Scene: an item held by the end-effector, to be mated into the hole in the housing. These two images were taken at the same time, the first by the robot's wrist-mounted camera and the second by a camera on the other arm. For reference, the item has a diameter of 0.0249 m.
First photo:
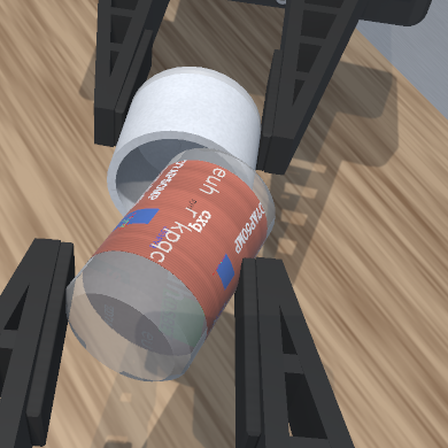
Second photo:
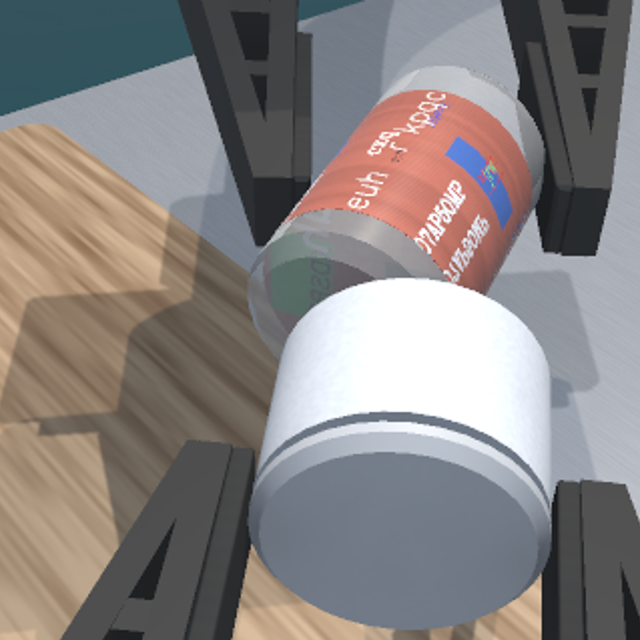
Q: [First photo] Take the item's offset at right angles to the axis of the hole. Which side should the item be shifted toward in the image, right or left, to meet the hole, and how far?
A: Left, 9.0 mm

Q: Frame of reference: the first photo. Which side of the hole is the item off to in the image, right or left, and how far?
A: Right, 9.0 mm
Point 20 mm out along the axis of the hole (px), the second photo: (425, 278)
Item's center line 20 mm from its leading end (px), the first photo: (177, 257)
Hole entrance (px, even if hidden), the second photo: (414, 387)
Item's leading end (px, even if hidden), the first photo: (221, 195)

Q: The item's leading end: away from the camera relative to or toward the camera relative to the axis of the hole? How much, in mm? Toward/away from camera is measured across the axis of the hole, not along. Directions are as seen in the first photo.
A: Toward, 4.3 mm
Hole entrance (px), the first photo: (178, 191)
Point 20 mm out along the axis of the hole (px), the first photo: (161, 259)
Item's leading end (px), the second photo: (338, 335)
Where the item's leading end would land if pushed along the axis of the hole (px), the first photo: (223, 185)
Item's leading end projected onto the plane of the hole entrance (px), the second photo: (335, 354)

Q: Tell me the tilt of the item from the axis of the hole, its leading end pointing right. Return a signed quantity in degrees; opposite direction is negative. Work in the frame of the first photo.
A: +17

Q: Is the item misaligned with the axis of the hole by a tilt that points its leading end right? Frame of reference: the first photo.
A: Yes
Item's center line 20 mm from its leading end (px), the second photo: (402, 237)
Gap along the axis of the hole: 3.2 mm

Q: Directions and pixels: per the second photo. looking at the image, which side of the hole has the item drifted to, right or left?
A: left

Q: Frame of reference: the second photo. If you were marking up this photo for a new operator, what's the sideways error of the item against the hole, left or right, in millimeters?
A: Left, 9.4 mm
